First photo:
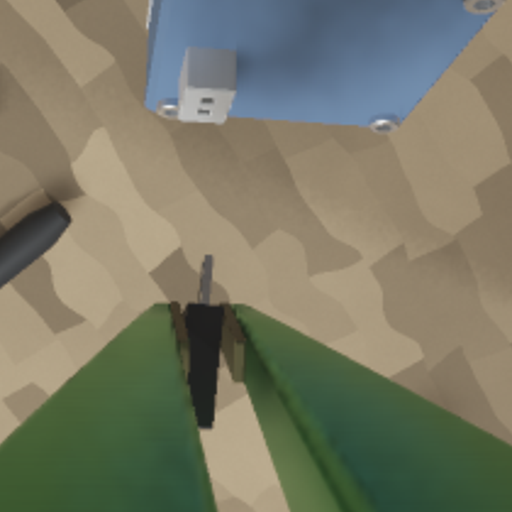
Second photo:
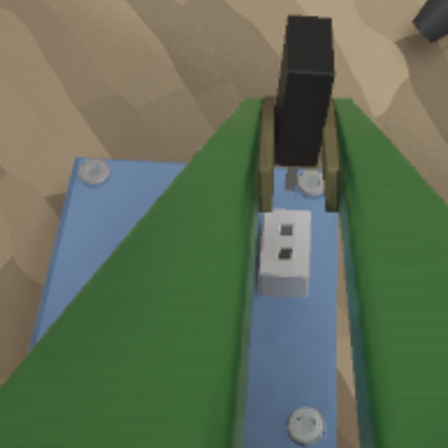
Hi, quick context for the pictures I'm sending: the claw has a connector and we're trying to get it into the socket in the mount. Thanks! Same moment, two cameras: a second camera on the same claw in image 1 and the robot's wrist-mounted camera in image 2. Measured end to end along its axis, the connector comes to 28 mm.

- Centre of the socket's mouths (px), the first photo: [206, 107]
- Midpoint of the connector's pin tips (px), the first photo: [207, 258]
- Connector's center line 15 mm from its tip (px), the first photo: [199, 346]
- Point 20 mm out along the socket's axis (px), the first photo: [203, 208]
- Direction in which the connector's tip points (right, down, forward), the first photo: [0.11, -0.96, 0.26]
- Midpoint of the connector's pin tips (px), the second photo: [289, 173]
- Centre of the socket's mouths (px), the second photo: [286, 241]
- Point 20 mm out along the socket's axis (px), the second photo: [289, 183]
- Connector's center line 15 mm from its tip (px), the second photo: [299, 109]
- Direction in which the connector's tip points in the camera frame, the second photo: [-0.10, 0.67, 0.73]
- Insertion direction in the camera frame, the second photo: [-0.04, 0.62, 0.78]
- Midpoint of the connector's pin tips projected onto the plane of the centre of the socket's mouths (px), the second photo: [283, 266]
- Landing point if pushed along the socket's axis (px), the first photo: [211, 95]

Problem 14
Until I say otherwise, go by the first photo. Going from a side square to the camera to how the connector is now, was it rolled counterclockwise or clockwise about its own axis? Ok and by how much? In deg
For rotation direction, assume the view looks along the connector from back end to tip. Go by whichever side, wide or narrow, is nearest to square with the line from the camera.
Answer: Unclear from this view: somewhere between 16.0° clockwise and 14.0° counterclockwise. A closer look or another angle would help.

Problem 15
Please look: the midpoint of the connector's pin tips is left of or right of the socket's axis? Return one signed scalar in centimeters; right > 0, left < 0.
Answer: 0.09

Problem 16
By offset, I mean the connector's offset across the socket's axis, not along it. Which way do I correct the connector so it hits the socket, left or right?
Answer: left

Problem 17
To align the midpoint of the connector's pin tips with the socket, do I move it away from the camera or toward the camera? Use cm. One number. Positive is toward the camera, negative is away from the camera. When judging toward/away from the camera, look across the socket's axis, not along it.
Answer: -0.53

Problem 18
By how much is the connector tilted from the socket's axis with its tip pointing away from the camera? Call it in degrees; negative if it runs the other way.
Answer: -3.9

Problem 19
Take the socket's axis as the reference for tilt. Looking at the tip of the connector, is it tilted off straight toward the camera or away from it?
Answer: Toward

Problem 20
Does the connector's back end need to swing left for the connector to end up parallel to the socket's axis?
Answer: No

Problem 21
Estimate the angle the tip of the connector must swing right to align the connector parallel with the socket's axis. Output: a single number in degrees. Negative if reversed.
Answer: -4.0

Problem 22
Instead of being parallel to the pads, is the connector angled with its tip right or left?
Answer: Right
